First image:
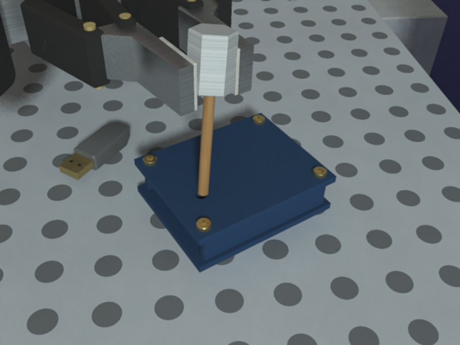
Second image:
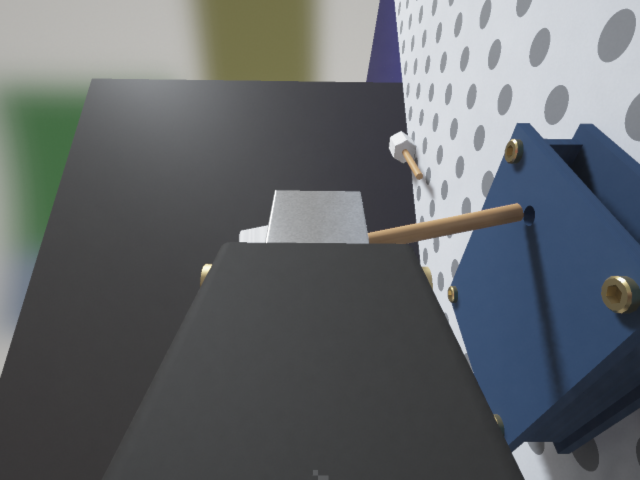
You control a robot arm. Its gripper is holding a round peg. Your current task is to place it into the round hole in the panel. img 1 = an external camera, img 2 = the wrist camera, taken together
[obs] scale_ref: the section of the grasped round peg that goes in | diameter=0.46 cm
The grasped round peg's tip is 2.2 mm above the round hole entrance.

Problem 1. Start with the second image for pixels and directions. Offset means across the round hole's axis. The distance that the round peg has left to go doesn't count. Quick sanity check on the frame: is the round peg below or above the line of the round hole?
Above

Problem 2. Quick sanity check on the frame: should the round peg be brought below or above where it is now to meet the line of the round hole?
Below

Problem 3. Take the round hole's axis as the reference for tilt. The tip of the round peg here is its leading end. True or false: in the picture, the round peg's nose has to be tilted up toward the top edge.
False

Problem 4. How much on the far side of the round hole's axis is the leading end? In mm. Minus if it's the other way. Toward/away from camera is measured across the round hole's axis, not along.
1

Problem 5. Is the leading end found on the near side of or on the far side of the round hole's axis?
far side
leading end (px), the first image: (203, 192)
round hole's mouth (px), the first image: (201, 194)
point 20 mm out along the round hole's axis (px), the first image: (200, 159)
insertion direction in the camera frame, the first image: [-0.03, 0.75, 0.66]
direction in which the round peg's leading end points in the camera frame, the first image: [-0.09, 0.86, 0.50]
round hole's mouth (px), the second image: (529, 215)
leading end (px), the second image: (518, 212)
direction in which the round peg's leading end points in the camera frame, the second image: [0.98, -0.20, 0.00]
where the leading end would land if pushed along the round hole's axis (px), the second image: (526, 212)
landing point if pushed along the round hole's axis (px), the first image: (203, 196)

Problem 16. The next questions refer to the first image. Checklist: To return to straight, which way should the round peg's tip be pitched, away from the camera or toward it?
The tip should be pitched 11° away from the camera.

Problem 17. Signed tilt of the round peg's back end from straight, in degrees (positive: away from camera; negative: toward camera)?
+11°
